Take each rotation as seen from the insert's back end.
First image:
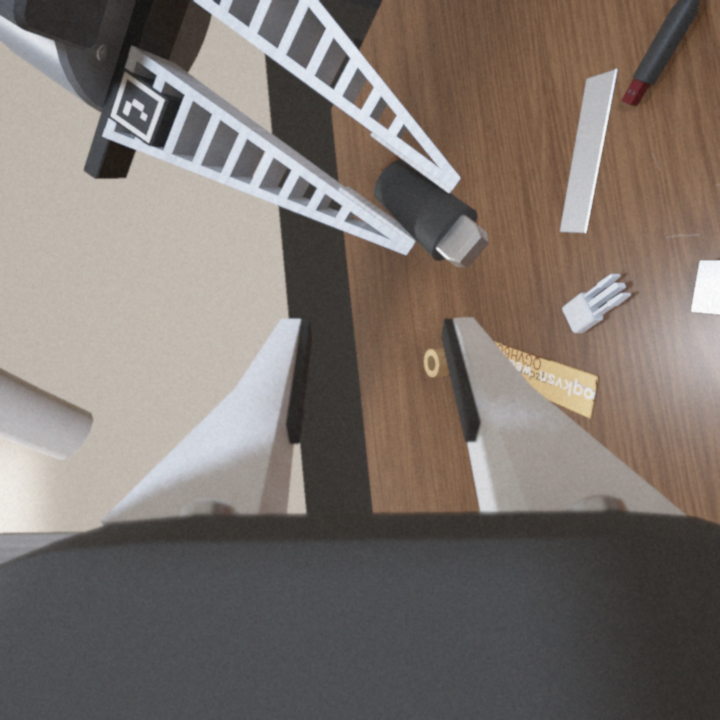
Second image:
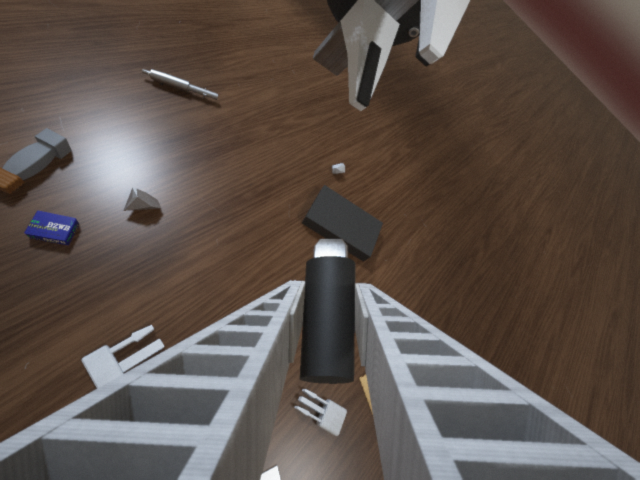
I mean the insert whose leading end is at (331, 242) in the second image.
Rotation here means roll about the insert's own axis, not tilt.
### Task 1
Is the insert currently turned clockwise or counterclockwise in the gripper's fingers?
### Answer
Counterclockwise
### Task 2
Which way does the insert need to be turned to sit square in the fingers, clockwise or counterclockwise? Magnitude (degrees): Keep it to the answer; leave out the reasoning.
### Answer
Clockwise, 5 deg
